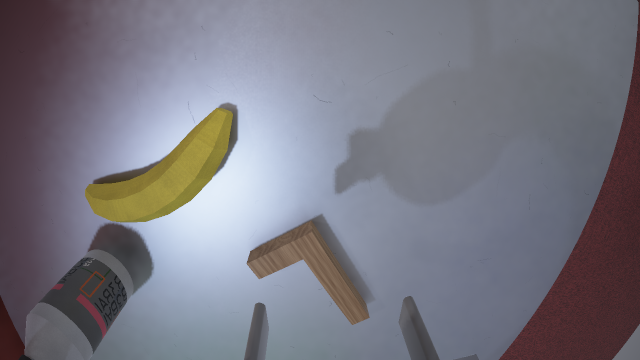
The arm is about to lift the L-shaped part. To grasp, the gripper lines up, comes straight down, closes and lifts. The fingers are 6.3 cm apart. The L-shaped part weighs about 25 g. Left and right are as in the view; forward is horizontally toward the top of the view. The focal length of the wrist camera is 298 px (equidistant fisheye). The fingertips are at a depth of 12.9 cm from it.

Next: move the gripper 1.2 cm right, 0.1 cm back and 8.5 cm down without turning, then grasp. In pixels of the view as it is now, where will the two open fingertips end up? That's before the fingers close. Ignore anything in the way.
[297, 231] and [384, 228]

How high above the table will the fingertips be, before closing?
1.3 cm

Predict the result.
A finger hits the L-shaped part on the way in.

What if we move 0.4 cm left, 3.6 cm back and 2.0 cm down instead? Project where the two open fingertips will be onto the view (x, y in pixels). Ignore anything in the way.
[271, 334] and [377, 330]

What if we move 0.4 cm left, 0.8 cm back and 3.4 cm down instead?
[268, 285] and [377, 281]

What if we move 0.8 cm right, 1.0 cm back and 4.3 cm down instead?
[290, 278] and [393, 274]
